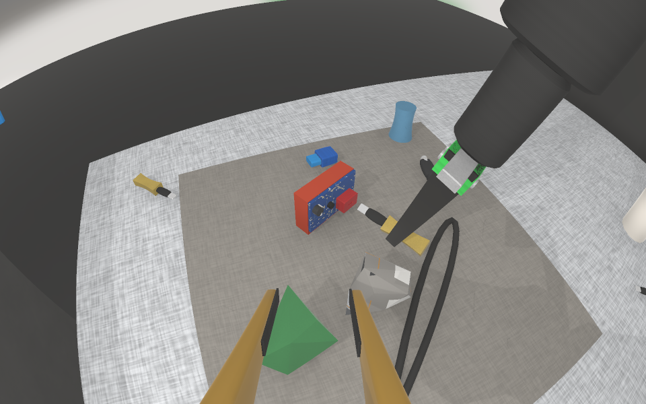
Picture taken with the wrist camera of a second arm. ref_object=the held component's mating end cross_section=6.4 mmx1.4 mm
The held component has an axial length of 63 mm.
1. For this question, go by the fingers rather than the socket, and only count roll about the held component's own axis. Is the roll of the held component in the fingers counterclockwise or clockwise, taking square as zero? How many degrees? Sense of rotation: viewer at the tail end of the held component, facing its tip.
Hard to tell from this view: probably between 11 deg clockwise and 48 deg counterclockwise. A closer look or another angle would help.
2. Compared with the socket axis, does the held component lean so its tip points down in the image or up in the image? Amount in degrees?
Down, 1 deg
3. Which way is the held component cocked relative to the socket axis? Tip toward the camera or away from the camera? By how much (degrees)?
Toward, 1 deg
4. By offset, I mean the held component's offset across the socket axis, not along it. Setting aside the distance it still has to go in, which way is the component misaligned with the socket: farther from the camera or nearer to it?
Nearer
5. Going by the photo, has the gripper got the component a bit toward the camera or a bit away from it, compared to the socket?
A bit toward the camera, 9 mm.
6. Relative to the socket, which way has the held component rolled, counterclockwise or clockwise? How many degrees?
Hard to tell from this view: somewhere between 8 deg counterclockwise and 67 deg counterclockwise. A closer look or another angle would help.
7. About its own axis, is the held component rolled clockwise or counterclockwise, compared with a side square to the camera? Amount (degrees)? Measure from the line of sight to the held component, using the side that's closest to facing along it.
Hard to tell from this view: somewhere between 36 deg clockwise and 23 deg counterclockwise. I'd look again from closer, or from another side.
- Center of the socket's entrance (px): (350, 203)
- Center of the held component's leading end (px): (359, 206)
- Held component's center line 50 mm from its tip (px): (411, 239)
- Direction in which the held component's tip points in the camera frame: [-0.74, -0.49, 0.46]
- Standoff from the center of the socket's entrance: 12 mm
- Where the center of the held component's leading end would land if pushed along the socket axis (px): (348, 199)
